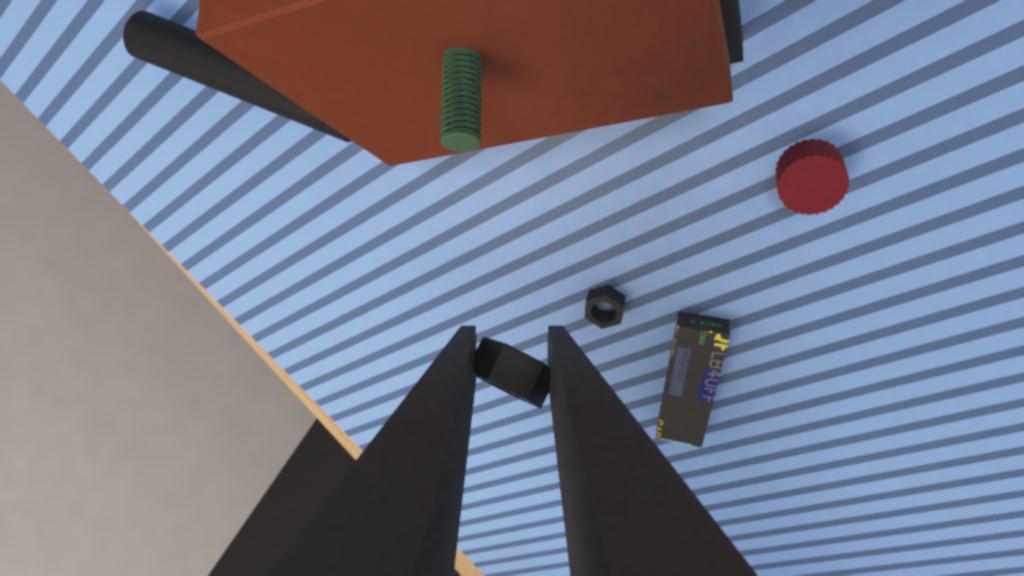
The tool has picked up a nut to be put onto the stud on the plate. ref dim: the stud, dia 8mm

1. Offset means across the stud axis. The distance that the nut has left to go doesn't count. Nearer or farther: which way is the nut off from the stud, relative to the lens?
Nearer
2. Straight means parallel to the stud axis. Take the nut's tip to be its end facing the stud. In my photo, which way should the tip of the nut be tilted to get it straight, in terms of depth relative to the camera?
Away from the camera
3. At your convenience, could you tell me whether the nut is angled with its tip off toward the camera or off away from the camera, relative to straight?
Toward
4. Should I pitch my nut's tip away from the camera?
Yes.
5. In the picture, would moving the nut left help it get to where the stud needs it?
Yes
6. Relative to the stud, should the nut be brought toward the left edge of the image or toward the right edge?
It should be brought toward the left edge.
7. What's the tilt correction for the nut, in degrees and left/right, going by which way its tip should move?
26° left
